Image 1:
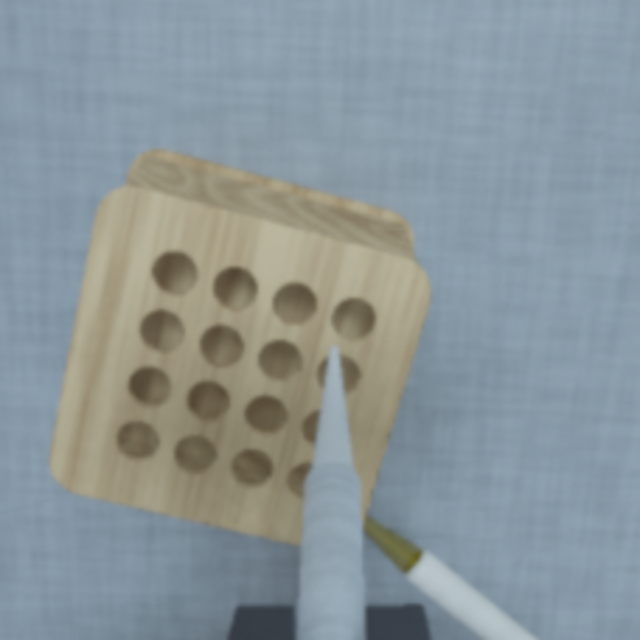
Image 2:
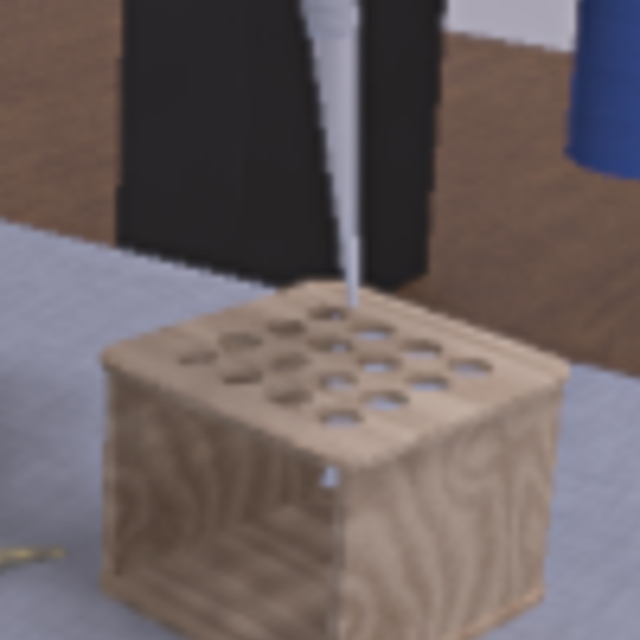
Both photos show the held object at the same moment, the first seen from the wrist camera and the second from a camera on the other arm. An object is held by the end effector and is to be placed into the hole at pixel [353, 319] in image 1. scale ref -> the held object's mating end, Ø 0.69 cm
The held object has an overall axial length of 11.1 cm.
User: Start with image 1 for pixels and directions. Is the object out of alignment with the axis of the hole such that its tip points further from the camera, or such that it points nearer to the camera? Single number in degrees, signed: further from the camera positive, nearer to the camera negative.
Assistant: -9.0
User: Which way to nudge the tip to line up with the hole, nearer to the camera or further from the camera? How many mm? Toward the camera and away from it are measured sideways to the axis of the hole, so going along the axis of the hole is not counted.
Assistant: 0.0 mm
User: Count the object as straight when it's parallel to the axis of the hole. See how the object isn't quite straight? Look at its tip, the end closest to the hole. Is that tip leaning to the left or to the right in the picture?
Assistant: Right
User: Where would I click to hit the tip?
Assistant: (334, 349)
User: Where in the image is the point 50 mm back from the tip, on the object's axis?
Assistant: (332, 493)
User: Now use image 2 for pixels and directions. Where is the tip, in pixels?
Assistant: (353, 306)
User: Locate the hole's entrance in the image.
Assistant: (338, 416)
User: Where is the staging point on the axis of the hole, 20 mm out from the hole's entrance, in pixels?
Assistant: (344, 308)
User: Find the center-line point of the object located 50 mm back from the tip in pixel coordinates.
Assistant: (331, 17)
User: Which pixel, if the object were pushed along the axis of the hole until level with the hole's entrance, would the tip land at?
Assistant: (347, 408)
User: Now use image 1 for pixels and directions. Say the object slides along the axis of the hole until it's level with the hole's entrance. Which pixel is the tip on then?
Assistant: (332, 321)
